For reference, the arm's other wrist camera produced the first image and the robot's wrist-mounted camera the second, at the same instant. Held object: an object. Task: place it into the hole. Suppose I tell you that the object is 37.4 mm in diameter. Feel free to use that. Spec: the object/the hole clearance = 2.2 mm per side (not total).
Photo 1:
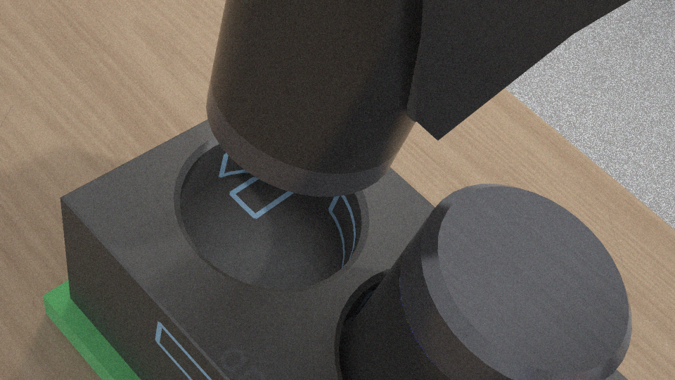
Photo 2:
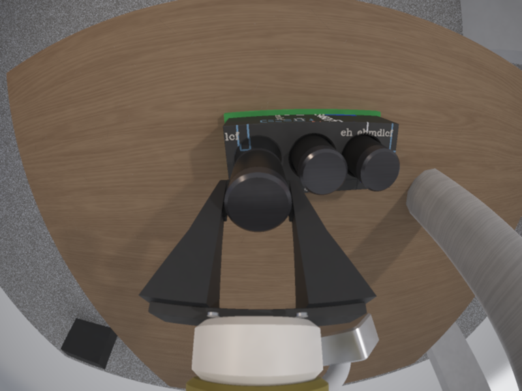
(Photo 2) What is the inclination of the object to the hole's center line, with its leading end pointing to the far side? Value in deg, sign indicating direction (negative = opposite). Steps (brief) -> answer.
Leading end at [258, 171]
50 mm back along its center line: [258, 200]
If it were straight, that would be at [259, 203]
The difference has a component of 2.9 px to the near side
At about 1.53 px/mm, that's 2.9 / 1.53 = 1.9 mm
Its back end leans asin(1.9 / 50) = 2° that way, so its leading end points to the far side
So: 2

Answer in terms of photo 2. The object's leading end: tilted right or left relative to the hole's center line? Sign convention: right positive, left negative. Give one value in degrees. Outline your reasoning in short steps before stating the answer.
Leading end at [258, 171]
50 mm back along its center line: [258, 200]
If it were straight, that would be at [259, 203]
The difference has a component of 1.2 px left
At about 1.76 px/mm, that's 1.2 / 1.76 = 0.7 mm
Its back end leans asin(0.7 / 50) = 1° that way, so its leading end points right
So: 1

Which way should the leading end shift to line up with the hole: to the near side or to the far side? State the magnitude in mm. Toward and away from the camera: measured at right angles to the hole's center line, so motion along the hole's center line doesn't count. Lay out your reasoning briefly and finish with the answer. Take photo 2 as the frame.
Photo 2: leading end at [258, 171], hole at [258, 160]
Photo 1: leading end at [302, 125], hole at [275, 202]
Let g be the gap along the axis, d the offset away from photo 2's camera, and s the offset to the right in photo 2
s ≈ -0.2 mm
In photo 2 it looks 8.5 mm out along the axis: 0.32 g + 0.95 d = 8.5
In photo 1 it looks 15.8 mm out along the axis: 0.6 g - 0.69 d - 0.41 s = 15.8
Solving: g = 26.3 mm, d = 0.1 mm
So: 0.1 mm to the near side
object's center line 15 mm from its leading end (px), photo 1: [324, 67]
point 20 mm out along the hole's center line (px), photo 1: [296, 146]
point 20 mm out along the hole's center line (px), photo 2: [258, 168]
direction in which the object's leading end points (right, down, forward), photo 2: [0.00, -0.42, 0.91]
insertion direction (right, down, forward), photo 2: [-0.02, -0.45, 0.89]
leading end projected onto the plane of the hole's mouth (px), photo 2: [257, 160]
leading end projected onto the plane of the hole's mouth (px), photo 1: [274, 202]
